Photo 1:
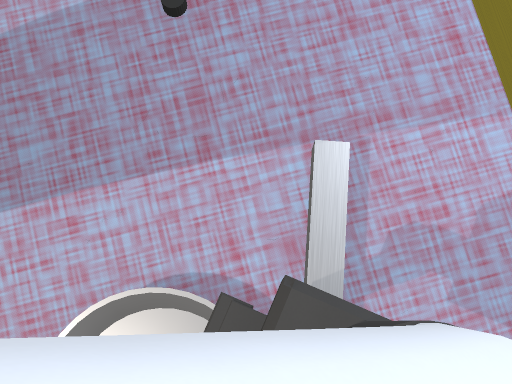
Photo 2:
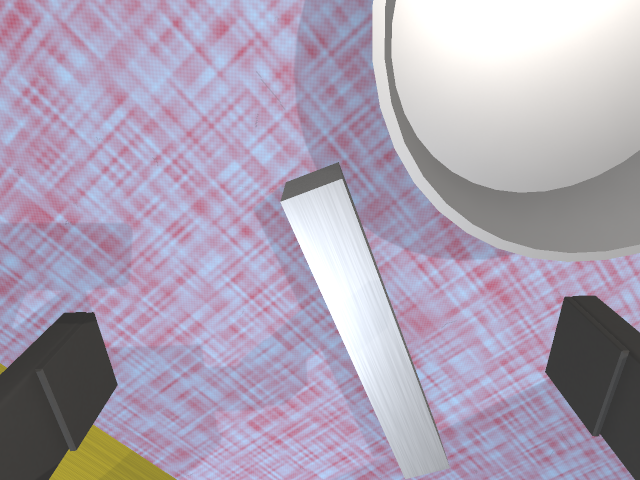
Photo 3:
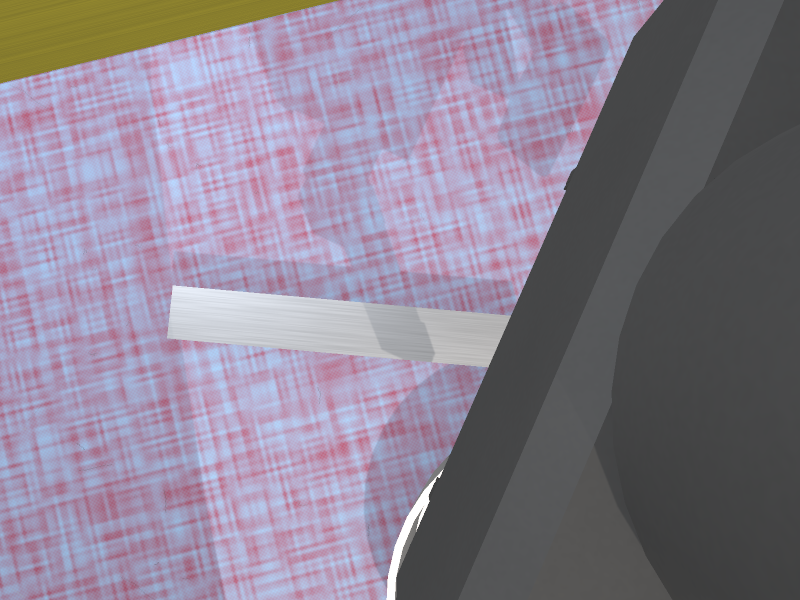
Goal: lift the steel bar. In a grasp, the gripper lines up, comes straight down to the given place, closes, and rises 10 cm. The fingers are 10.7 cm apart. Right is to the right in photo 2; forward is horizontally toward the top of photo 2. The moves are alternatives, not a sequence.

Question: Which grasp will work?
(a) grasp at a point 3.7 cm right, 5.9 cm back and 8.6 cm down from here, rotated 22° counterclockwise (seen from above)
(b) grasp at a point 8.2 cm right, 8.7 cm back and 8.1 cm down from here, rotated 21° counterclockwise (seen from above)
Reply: (a)

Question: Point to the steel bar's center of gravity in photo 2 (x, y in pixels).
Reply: (375, 338)

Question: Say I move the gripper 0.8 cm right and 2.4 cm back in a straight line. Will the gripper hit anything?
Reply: No

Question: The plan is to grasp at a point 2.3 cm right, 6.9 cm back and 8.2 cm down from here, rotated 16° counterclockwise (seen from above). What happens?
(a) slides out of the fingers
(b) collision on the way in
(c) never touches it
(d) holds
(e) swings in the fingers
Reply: d
